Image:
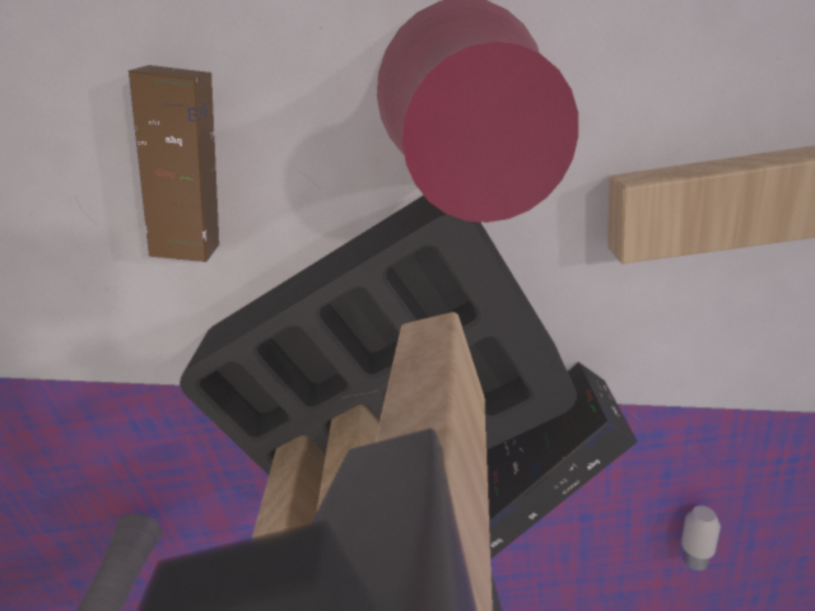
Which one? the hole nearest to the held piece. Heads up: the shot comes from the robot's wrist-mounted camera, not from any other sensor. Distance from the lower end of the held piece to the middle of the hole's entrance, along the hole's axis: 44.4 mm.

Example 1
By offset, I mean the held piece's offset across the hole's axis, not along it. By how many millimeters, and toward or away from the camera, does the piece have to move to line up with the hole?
1.0 mm away from the camera.
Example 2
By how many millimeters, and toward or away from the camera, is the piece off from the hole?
1.0 mm toward the camera.
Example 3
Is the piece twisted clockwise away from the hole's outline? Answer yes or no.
Yes
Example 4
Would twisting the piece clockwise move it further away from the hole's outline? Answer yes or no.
Yes
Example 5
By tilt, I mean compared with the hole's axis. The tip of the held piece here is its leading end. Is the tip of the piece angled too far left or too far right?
Too far right
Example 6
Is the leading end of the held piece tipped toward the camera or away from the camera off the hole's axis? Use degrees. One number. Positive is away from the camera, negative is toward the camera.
3
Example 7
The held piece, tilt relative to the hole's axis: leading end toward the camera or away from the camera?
away
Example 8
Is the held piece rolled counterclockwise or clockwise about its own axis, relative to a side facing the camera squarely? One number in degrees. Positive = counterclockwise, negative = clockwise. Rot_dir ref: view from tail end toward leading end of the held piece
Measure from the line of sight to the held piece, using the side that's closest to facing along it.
20
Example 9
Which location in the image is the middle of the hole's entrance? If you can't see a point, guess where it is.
[432, 296]
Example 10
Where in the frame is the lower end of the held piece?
[443, 362]
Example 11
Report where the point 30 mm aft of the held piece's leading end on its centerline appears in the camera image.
[438, 427]
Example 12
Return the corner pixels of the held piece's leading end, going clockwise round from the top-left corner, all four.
[403, 325], [454, 313], [482, 397], [433, 407]
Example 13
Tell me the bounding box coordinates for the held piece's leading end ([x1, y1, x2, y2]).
[403, 313, 482, 407]
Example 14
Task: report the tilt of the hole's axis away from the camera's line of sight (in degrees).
28°
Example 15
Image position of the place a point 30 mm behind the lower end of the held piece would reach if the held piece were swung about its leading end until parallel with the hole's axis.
[451, 430]
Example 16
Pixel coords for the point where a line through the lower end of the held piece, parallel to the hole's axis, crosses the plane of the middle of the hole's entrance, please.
[435, 293]
